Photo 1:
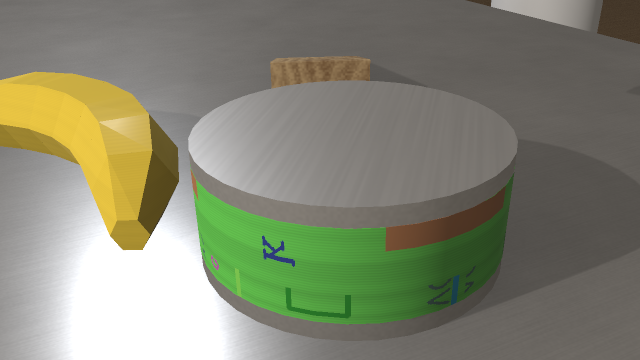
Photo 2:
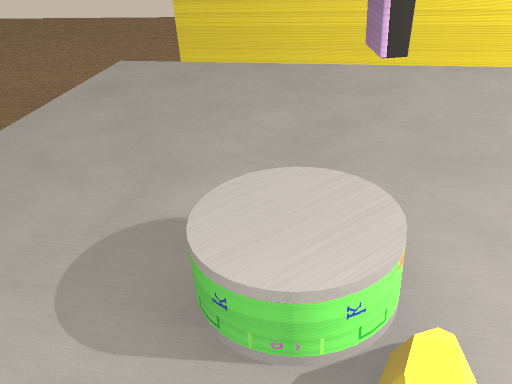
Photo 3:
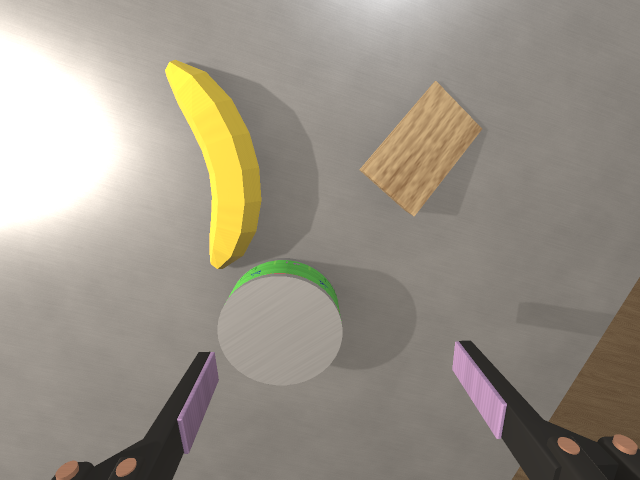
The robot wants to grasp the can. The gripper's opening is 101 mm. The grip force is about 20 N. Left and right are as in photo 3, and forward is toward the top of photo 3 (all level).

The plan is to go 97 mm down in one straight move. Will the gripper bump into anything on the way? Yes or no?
Yes
